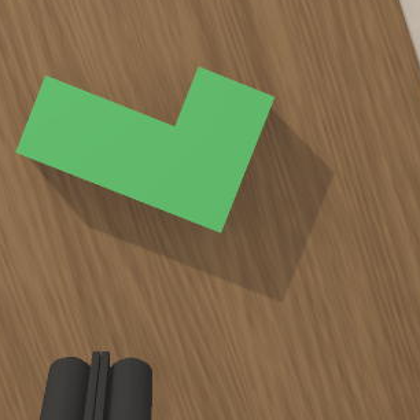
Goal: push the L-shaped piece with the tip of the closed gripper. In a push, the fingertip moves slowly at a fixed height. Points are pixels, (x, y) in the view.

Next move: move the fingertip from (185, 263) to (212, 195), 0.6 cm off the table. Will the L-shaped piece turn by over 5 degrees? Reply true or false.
true

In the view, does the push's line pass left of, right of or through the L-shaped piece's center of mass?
Right of it

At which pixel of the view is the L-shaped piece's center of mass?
(154, 146)
